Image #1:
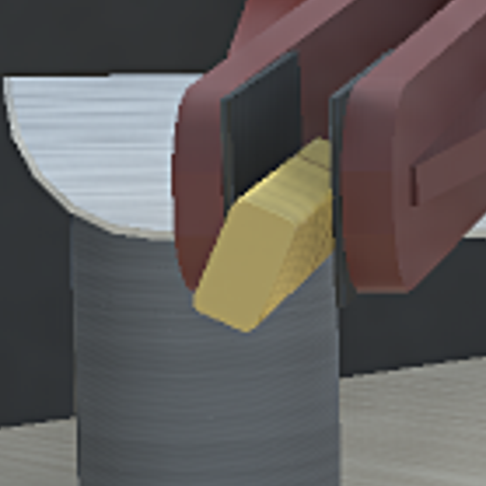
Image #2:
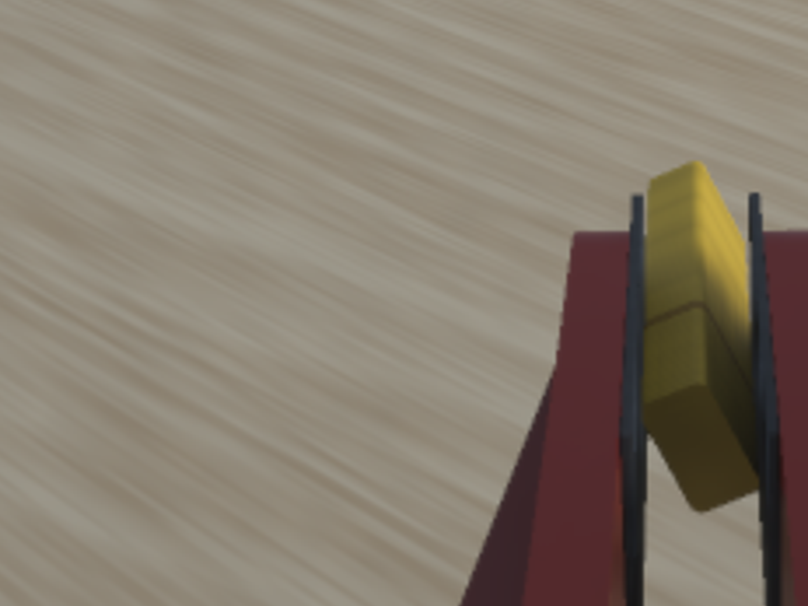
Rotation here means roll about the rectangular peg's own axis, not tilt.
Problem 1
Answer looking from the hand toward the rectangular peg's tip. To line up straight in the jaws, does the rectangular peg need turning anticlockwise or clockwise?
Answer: clockwise

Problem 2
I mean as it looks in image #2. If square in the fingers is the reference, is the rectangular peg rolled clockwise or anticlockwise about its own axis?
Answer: anticlockwise

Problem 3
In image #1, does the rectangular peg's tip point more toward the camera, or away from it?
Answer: toward

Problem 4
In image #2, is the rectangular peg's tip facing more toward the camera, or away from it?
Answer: away

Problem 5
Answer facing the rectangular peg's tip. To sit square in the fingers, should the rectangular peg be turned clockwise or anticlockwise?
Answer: anticlockwise

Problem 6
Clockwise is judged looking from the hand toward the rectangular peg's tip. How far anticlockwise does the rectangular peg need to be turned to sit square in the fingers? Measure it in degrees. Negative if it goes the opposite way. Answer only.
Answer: -24.7
